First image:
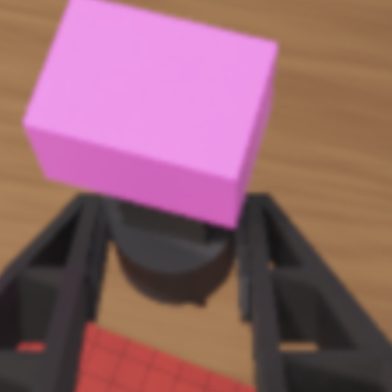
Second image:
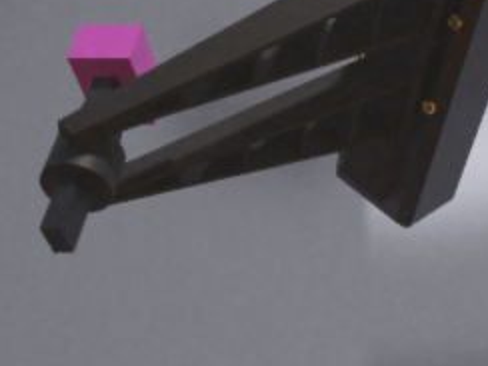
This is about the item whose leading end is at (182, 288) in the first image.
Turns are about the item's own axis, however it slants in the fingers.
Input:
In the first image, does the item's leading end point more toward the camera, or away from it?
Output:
away

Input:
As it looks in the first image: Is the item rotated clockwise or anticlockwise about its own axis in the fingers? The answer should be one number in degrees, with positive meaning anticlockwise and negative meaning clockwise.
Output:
-16.3

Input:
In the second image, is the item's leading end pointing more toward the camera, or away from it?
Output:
toward

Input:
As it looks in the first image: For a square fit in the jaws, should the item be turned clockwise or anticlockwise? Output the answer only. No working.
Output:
anticlockwise

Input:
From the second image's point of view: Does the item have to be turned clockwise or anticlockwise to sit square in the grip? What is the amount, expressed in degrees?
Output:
clockwise, 16.3°

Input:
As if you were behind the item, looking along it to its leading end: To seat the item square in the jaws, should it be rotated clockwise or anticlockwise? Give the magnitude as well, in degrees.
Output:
anticlockwise, 16.3°
